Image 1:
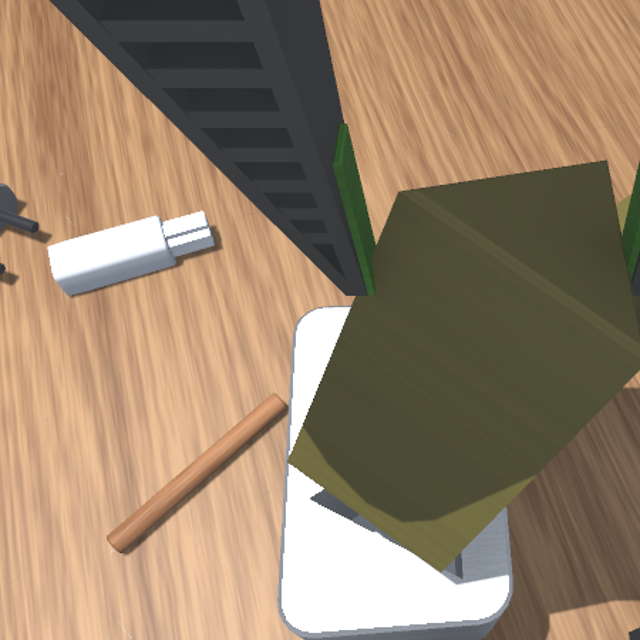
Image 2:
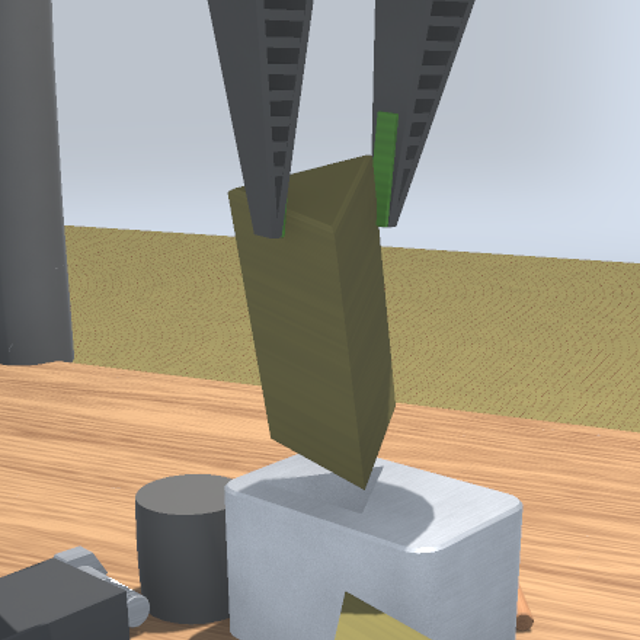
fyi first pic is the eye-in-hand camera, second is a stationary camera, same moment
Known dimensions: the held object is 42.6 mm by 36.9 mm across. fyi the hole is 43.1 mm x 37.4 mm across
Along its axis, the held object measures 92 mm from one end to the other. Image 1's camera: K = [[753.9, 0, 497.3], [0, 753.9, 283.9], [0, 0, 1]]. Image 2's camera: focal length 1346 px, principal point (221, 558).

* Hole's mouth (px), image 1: (408, 492)
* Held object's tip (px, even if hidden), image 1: (390, 478)
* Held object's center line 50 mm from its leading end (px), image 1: (463, 369)
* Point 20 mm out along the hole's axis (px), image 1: (406, 469)
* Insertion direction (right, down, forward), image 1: [-0.08, 0.50, 0.86]
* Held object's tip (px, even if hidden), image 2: (343, 446)
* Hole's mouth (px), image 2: (335, 486)
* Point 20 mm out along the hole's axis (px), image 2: (335, 427)
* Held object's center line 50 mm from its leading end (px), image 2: (326, 316)
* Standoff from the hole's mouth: 12.6 mm
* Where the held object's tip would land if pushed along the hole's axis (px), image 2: (343, 483)
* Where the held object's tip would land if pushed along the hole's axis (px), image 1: (393, 492)

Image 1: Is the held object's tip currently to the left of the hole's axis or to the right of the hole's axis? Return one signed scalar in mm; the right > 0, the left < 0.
-3.9

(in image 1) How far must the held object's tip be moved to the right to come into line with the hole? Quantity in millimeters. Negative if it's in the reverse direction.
3.9

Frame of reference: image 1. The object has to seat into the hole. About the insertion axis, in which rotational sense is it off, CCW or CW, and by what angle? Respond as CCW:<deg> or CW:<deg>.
CW:5

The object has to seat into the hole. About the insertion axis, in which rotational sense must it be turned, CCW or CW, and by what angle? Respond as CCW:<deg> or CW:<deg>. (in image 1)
CCW:5

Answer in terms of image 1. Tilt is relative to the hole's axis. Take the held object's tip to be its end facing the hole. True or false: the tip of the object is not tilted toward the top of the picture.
True

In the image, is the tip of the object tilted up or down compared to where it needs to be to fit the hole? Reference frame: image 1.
down

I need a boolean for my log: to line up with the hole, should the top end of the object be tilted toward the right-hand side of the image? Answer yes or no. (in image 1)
no

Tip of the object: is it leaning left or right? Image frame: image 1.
Left.
